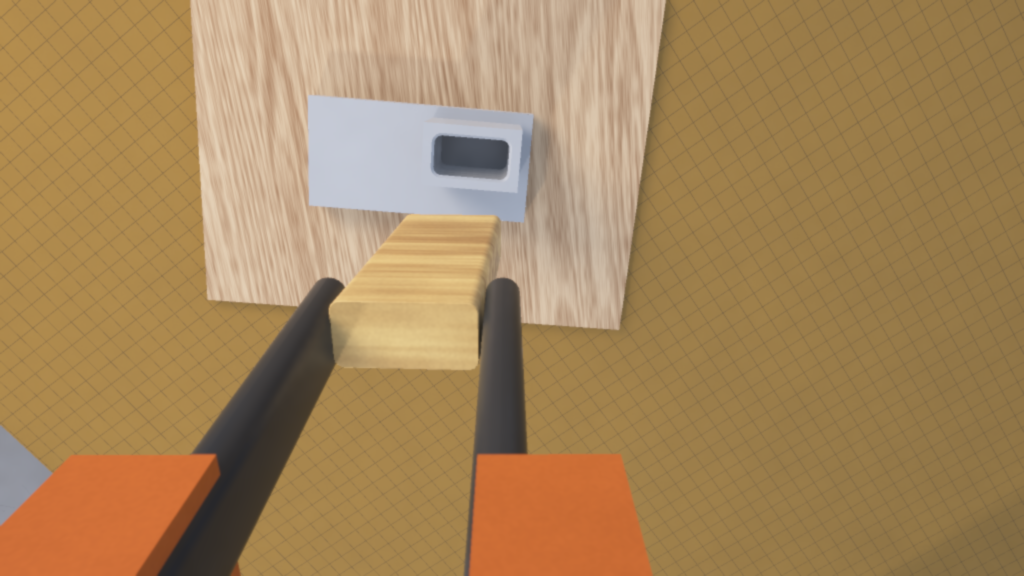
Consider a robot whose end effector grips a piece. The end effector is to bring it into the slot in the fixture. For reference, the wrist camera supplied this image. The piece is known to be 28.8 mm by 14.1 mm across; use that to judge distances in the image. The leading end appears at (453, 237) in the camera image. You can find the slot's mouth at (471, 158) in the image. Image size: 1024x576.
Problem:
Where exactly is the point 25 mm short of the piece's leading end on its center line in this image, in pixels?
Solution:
(441, 262)
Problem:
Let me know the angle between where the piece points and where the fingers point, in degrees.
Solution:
4
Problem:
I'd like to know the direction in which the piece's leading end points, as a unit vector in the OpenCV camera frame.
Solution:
[0.04, -0.33, 0.94]
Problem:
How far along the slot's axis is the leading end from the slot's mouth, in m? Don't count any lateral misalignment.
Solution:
Can't tell exactly from nearly end-on: probably 0.069 to 0.097 m. A look from the side would help.
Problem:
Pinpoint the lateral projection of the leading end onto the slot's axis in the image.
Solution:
(458, 187)
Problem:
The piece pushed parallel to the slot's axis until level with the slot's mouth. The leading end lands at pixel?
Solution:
(467, 194)
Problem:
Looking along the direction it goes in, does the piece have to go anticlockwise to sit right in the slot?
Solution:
No
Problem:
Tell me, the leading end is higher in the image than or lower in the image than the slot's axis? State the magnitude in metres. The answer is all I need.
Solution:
0.015 m lower
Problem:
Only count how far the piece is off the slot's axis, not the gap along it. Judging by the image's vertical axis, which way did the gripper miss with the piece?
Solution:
Down
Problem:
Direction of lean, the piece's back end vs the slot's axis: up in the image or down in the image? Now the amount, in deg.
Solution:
2 deg down
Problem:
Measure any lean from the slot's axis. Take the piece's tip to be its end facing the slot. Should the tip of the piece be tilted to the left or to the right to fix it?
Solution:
The tip should be tilted to the left.
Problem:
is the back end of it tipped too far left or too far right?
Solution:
left
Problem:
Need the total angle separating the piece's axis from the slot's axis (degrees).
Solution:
4
